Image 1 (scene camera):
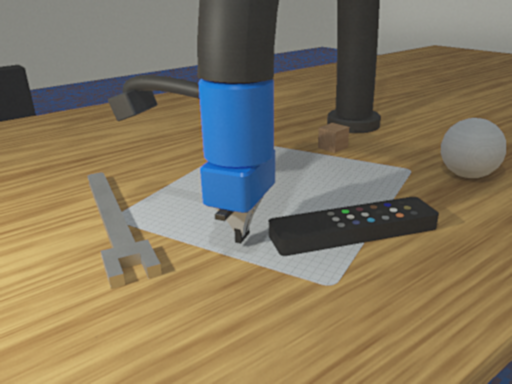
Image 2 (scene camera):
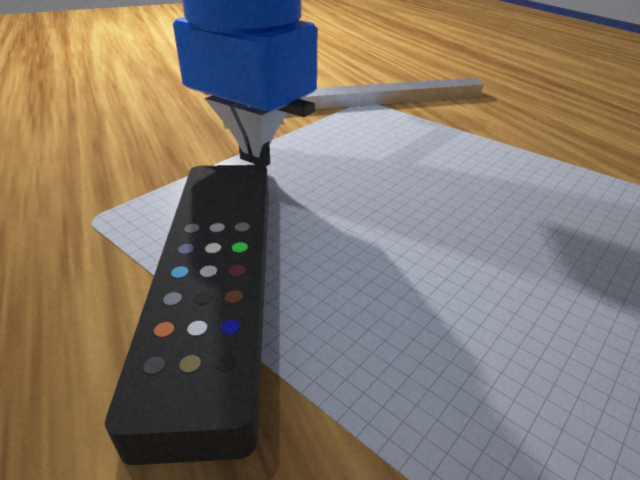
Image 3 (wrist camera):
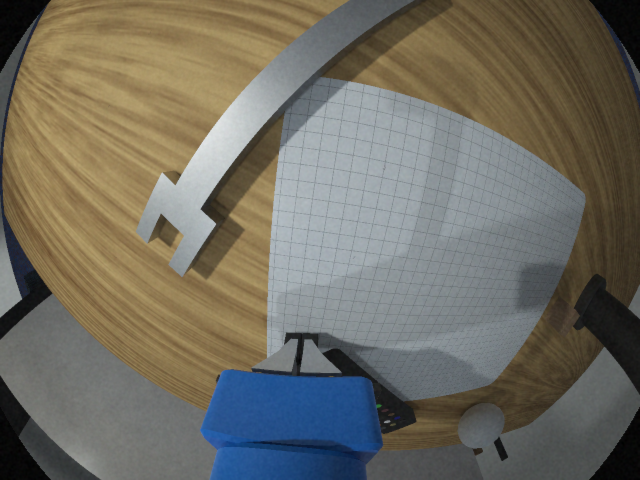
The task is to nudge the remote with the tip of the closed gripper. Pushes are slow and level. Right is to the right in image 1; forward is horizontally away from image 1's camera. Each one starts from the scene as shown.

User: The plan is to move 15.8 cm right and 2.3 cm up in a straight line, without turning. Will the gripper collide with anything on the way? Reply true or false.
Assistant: true

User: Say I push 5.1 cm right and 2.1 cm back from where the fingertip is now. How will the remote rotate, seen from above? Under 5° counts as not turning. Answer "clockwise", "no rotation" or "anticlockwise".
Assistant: anticlockwise

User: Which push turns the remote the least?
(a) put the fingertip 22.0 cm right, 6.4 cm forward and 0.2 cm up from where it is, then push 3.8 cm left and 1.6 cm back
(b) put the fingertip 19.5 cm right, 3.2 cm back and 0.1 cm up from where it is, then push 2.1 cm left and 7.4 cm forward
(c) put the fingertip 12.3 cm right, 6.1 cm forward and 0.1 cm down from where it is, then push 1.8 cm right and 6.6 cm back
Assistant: (a)

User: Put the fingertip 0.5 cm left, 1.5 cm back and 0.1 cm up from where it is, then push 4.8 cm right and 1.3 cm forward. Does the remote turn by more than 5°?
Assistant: No

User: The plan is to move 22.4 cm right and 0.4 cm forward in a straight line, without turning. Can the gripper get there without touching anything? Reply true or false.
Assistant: false

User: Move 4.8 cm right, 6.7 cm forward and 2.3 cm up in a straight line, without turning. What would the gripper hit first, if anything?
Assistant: Nothing

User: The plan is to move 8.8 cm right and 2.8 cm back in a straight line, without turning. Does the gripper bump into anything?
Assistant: Yes
